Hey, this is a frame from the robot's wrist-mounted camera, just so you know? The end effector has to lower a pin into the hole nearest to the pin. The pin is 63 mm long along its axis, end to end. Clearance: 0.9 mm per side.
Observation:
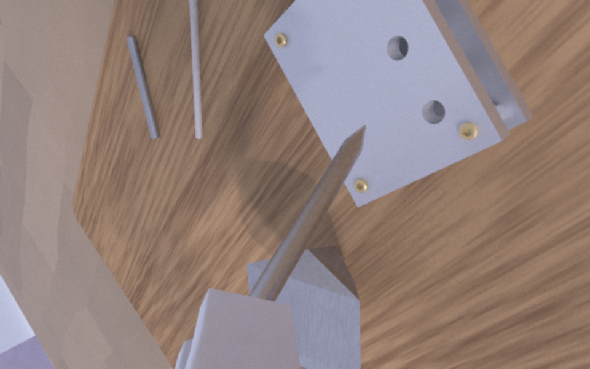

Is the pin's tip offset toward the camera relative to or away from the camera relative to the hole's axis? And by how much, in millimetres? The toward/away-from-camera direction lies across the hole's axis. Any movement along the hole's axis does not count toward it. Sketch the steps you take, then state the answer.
Tip at (365, 125), hole at (433, 112)
Gap along the axis ≈ 27.3 mm
Pushed straight in, it lands at (422, 102)
Its miss has a component of 6.3 px away from the camera
Scale that way ≈ 3.81 px/mm
Offset = 6.3 / 3.81 = 1.7 mm
So: away, 1.7 mm

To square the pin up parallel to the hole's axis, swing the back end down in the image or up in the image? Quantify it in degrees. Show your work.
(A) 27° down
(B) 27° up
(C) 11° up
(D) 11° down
Tip at (365, 125)
30 mm back along its center line: (296, 239)
If it were straight, that would be at (265, 166)
The difference has a component of 81.6 px down in the image
At about 6.03 px/mm, that's 81.6 / 6.03 = 13.5 mm
Its back end leans asin(13.5 / 30) = 27° that way, so its tip points up in the image
So: B

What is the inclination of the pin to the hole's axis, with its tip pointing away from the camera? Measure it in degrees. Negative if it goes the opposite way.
-9

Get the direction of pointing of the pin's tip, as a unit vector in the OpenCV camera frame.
[0.47, -0.72, 0.50]

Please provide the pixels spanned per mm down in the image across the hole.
4.0

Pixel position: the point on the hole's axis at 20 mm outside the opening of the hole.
(394, 130)

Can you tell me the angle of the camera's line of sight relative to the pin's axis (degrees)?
49°
